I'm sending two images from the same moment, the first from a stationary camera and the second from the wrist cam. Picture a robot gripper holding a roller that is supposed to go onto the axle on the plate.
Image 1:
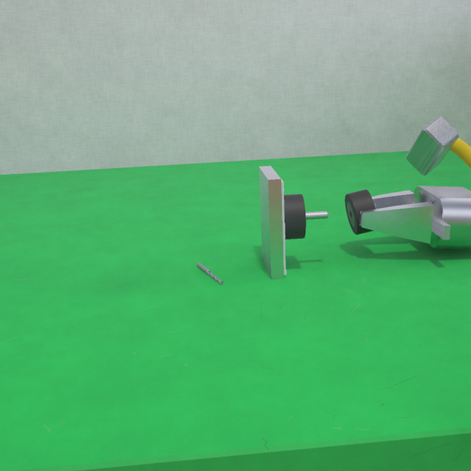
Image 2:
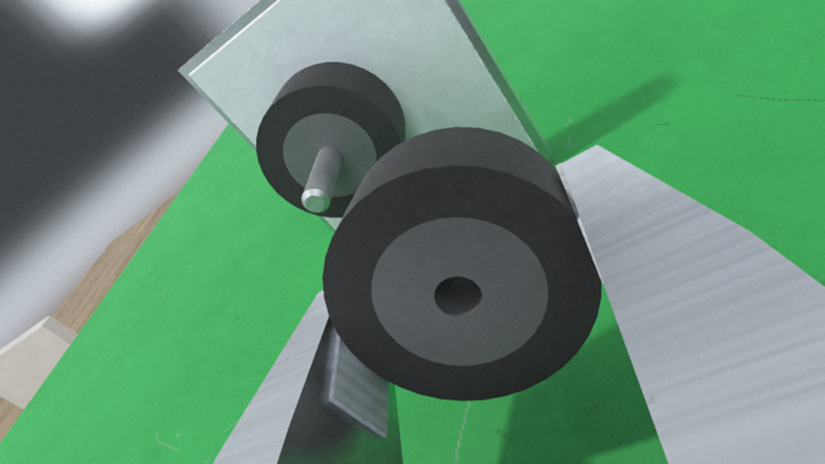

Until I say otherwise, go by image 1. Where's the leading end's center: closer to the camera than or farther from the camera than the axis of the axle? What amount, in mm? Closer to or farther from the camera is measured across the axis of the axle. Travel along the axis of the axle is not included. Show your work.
Image 1: leading end at (350, 214), axle at (327, 214)
Image 2: leading end at (461, 236), axle at (314, 203)
Let g be the gap along the axis, d the offset away from image 1's camera, and s the offset downward in image 1
s ≈ 1.1 mm
In image 1 it looks 20.9 mm out along the axis: 0.98 g - 0.18 d = 20.9
In image 2 it looks 25.0 mm across the axis (right is positive): 0.73 d + 0.68 s = 25.0
Solving: g = 27.4 mm, d = 33.2 mm
Answer: Farther, 33.2 mm

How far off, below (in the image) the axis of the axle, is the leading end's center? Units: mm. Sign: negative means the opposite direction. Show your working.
Leading end at (350, 214), axle at (327, 214)
Gap along the axis ≈ 27.5 mm
Pushed straight on, it lands at (321, 216)
Its miss has a component of 1.2 px down in the image
Scale that way ≈ 1.13 px/mm
Offset = 1.2 / 1.13 = 1.1 mm
Answer: 1.1

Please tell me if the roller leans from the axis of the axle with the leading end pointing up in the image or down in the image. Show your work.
Leading end at (350, 214)
10 mm back along its center line: (361, 212)
If it were straight, that would be at (361, 214)
The difference has a component of 2.0 px up in the image
At about 1.09 px/mm, that's 2.0 / 1.09 = 1.8 mm
Its tail end leans asin(1.8 / 10) = 10° that way, so its leading end points down in the image
Answer: Down
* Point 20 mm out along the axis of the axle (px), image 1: (350, 213)
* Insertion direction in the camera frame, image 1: [-1.00, 0.06, -0.06]
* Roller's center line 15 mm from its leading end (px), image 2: (458, 283)
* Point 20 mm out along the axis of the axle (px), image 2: (296, 258)
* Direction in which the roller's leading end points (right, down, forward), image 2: [0.10, -0.45, 0.89]
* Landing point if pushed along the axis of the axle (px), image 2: (454, 160)

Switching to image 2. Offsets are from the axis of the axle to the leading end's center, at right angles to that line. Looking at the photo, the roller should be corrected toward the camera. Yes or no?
No

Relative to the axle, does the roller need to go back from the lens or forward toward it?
Back from the lens, 16.2 mm.
